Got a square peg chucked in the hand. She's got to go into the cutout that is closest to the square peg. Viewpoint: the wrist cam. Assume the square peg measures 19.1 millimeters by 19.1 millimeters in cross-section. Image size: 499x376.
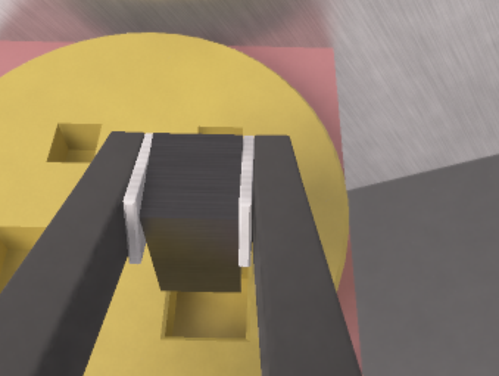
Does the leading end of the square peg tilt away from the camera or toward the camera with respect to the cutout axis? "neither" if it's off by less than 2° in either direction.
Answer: neither
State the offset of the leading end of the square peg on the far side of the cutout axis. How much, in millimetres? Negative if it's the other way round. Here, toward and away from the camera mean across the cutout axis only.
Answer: 1.1
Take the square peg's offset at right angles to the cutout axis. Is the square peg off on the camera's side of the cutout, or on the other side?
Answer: the other side
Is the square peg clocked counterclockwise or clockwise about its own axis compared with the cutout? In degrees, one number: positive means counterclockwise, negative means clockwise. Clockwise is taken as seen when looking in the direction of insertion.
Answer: 0
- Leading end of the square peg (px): (204, 252)
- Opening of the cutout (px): (208, 294)
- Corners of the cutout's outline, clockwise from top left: (173, 255), (248, 257), (245, 337), (164, 335)
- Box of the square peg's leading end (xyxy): [160, 215, 243, 292]
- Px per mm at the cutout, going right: 3.6
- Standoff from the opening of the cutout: 25.7 mm
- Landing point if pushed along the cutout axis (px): (209, 290)
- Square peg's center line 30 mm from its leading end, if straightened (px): (196, 193)
